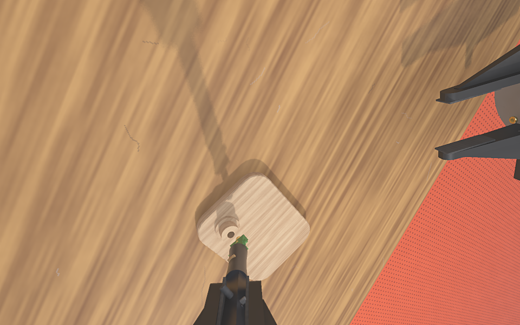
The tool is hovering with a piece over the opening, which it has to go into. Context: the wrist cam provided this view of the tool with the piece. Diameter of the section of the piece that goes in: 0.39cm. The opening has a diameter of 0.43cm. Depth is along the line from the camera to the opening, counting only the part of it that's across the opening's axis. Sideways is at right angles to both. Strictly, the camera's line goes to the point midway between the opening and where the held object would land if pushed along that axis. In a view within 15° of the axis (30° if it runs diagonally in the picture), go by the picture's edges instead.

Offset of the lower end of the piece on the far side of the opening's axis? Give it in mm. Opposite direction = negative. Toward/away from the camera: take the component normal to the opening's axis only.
1.4
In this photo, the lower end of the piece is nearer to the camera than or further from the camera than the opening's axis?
Further
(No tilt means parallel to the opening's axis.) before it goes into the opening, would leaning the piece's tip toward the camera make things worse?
no
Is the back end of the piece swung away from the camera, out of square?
No
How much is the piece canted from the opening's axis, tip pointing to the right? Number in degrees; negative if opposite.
11.4
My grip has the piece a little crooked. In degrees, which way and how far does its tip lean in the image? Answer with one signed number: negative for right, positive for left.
-11.4°
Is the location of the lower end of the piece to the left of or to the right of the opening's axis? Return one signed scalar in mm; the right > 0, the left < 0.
3.0
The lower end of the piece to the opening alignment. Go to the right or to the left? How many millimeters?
Left, 3.0 mm
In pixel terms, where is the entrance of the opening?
(230,234)
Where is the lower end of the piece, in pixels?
(239,239)
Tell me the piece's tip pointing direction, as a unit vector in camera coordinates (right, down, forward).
[-0.05, -0.08, 1.00]
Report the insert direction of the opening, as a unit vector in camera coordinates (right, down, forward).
[-0.37, -0.30, 0.88]
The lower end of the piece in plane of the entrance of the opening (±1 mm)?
No
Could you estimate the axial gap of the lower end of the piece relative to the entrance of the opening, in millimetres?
5.6 mm
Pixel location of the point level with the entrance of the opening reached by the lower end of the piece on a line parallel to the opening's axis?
(236,233)
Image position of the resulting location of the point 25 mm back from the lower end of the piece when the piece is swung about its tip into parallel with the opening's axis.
(254,267)
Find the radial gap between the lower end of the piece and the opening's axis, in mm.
3.3 mm
